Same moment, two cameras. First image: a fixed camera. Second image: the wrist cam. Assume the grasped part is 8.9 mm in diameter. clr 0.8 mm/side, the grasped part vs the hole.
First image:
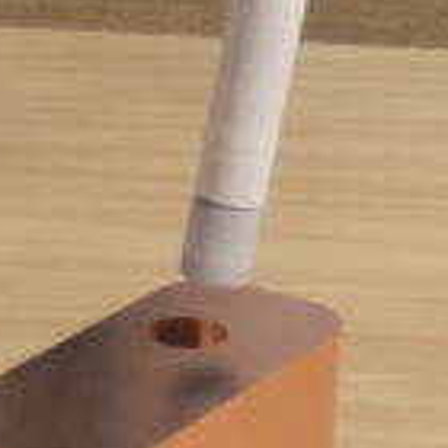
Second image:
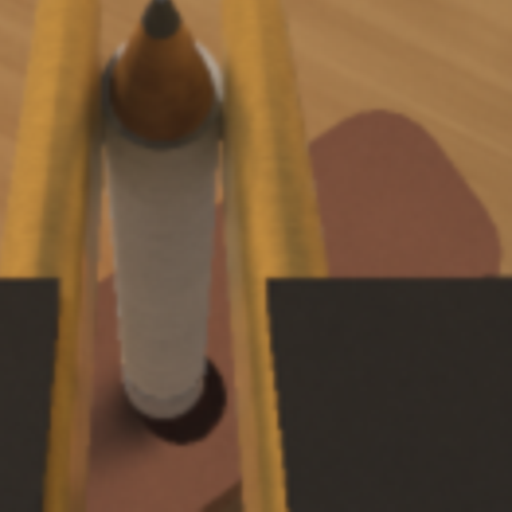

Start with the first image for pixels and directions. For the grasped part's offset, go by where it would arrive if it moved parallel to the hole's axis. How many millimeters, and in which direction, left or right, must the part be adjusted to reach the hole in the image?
3 mm, left
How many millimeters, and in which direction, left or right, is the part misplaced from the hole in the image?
3 mm, right
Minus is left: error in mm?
3 mm
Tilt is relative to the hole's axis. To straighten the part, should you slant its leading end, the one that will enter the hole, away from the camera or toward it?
away
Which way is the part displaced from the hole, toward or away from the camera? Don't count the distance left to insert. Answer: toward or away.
away
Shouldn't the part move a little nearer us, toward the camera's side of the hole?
Yes
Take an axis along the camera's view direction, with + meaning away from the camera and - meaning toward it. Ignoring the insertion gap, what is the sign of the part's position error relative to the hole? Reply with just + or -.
+
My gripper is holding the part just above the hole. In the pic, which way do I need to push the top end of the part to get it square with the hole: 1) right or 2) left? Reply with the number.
2
